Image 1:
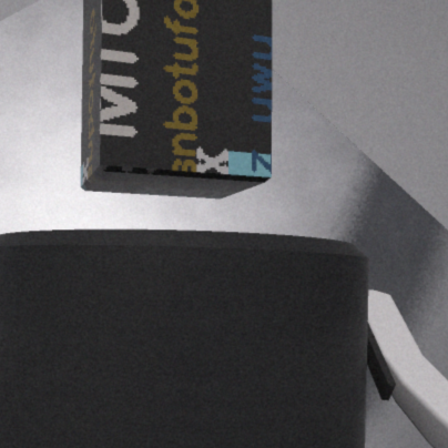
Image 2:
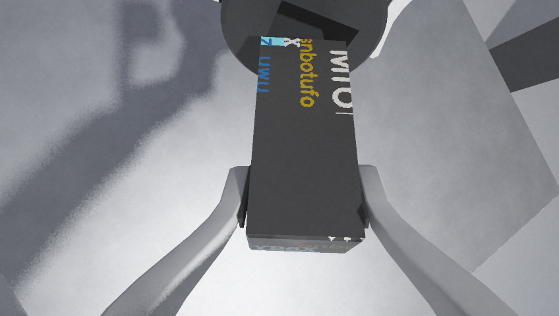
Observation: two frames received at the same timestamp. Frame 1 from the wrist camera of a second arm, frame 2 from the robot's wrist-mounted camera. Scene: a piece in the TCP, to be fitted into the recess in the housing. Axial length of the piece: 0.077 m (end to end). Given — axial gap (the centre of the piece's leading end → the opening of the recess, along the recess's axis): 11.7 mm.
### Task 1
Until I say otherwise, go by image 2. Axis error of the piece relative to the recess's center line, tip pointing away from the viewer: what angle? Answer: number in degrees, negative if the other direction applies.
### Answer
-1
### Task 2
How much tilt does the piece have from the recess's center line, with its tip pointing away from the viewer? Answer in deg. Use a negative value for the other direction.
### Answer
-1
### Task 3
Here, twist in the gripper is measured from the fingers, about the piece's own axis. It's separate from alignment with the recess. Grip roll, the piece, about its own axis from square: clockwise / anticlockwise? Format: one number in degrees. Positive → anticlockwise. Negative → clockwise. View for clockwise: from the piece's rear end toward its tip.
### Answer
-7
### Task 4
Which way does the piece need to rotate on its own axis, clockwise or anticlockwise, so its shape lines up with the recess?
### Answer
Clockwise
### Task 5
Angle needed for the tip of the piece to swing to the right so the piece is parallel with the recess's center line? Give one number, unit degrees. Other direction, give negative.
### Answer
0
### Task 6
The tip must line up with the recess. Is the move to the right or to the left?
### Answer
Right
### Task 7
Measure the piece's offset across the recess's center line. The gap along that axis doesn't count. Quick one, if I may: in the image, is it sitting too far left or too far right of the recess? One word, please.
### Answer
left
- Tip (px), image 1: (169, 187)
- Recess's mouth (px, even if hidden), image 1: (151, 244)
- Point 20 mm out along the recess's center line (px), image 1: (154, 143)
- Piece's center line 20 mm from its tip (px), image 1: (171, 88)
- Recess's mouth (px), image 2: (309, 38)
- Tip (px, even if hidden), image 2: (300, 57)
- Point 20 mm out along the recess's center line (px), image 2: (309, 72)
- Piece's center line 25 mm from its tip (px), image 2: (300, 106)
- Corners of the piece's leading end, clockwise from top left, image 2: (263, 36), (342, 41), (332, 76), (263, 72)
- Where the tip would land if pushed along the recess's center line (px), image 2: (300, 38)
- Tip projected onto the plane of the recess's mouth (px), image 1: (168, 245)
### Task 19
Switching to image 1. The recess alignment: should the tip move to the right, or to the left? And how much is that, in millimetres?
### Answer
3.4 mm left
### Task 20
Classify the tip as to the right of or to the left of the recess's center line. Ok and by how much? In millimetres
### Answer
3.4 mm right
